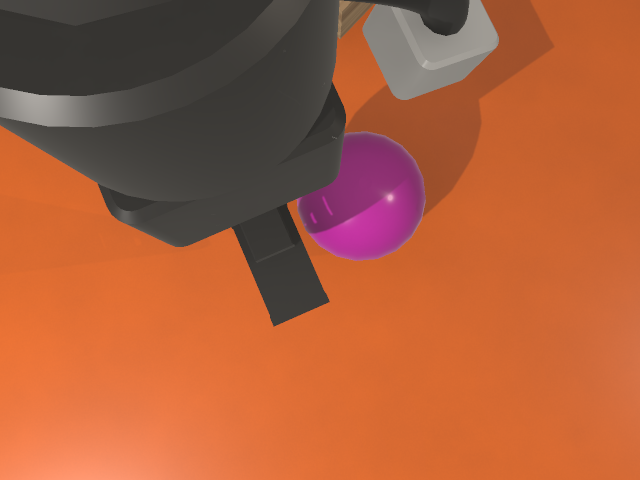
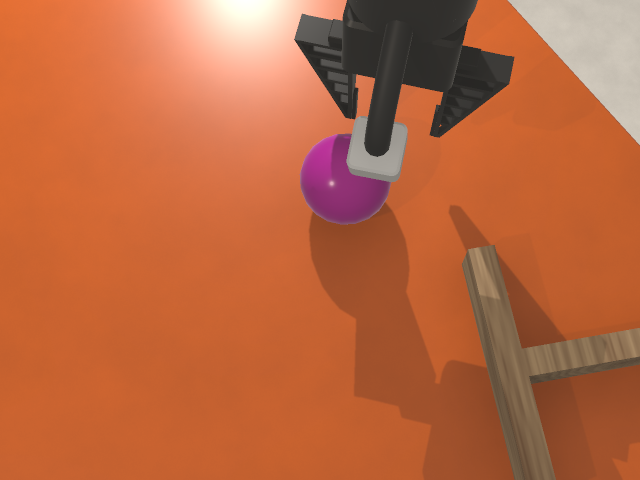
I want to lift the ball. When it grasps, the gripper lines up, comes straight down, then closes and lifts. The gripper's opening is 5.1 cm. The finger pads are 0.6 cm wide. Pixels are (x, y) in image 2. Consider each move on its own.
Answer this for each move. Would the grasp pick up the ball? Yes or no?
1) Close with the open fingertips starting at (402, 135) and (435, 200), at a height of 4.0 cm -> No
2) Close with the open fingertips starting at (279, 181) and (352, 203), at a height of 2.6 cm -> No
